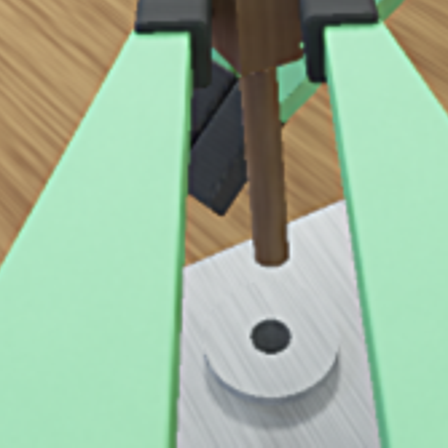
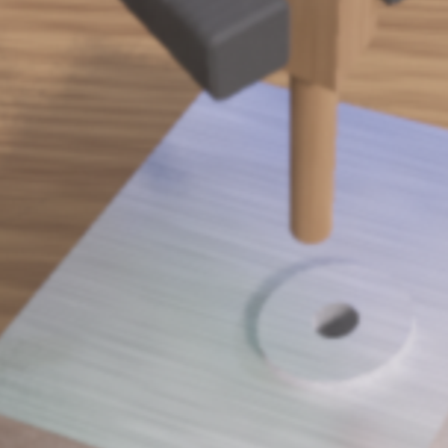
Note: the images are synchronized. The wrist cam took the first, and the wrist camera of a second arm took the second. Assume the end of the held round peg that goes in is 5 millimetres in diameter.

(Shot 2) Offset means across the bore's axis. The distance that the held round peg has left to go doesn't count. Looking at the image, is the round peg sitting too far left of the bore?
Yes

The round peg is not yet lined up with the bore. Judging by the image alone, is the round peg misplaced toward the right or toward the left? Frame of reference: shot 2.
Toward the left

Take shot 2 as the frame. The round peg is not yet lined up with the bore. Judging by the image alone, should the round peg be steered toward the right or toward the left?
Toward the right

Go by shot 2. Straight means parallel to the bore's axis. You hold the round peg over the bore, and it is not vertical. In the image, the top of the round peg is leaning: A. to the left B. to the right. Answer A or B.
B

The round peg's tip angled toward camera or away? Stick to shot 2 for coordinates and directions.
away

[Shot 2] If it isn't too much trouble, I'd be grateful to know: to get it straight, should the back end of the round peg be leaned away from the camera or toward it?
Away

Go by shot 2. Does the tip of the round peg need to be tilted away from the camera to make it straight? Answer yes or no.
no
